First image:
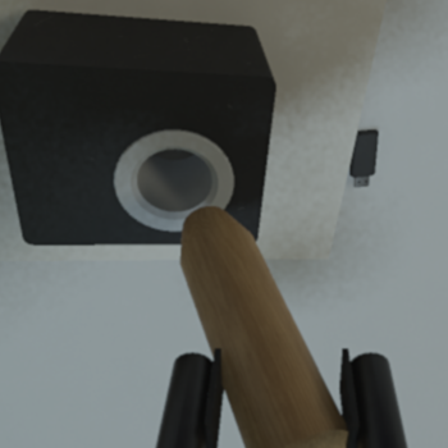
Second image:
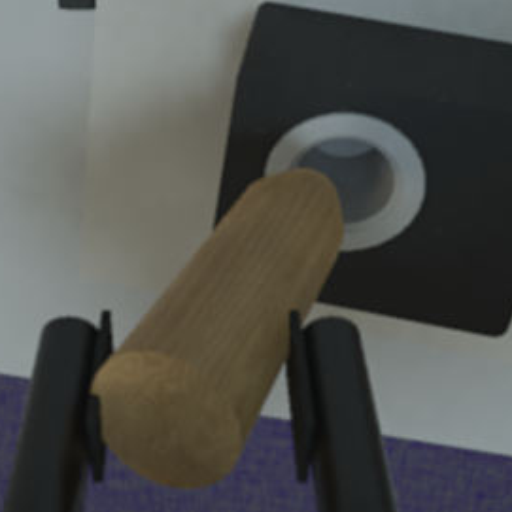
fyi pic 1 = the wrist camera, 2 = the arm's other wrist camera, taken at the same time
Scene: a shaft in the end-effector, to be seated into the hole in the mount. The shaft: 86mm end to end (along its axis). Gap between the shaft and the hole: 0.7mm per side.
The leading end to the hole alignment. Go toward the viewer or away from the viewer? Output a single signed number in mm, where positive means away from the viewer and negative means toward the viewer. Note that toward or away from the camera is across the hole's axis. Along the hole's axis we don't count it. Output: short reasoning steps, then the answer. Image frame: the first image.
The first image: leading end at (205, 224), hole at (175, 184)
The second image: leading end at (306, 198), hole at (343, 185)
Let g be the gap along the axis, d the offset away from the first image's camera, and s the offset to the right in the first image
s ≈ 9.4 mm
In the first image it looks 13.1 mm out along the axis: 0.54 g + 0.84 d - 0.04 s = 13.1
In the second image it looks 3.3 mm out along the axis: 0.51 g - 0.85 d - 0.1 s = 3.3
Solving: g = 16.9 mm, d = 5.2 mm
Answer: -5.2

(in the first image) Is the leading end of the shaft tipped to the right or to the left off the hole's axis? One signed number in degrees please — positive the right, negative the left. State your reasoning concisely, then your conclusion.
Leading end at (205, 224)
50 mm back along its center line: (255, 341)
If it were straight, that would be at (215, 336)
The difference has a component of 40.4 px to the right
At about 3.7 px/mm, that's 40.4 / 3.7 = 10.9 mm
Its rear end leans asin(10.9 / 50) = 13° that way, so its leading end points to the left
Answer: -13

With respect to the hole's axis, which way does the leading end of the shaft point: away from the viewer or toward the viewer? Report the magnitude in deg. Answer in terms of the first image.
6° toward
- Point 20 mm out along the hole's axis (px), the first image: (175, 218)
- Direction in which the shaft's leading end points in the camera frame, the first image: [-0.36, -0.67, 0.65]
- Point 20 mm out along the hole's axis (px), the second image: (342, 228)
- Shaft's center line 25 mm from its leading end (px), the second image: (276, 244)
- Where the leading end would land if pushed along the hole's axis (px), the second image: (309, 164)
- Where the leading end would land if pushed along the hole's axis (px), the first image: (202, 196)
